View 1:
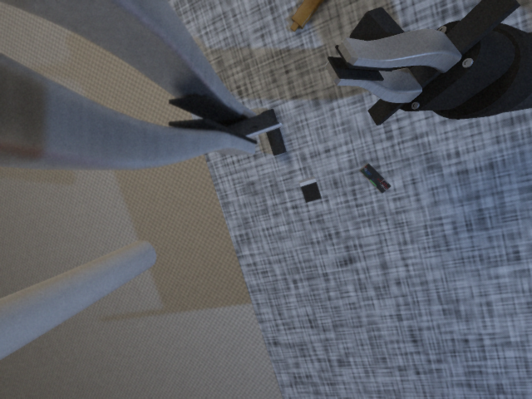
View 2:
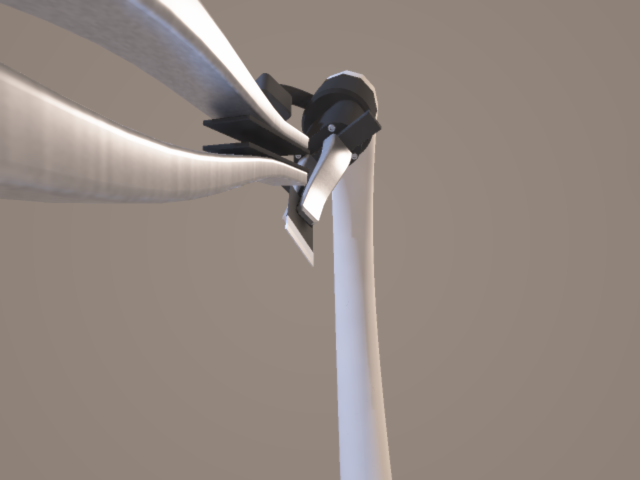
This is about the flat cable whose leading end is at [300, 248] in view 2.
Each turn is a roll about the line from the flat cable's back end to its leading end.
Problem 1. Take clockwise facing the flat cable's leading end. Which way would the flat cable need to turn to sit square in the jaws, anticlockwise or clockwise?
Anticlockwise
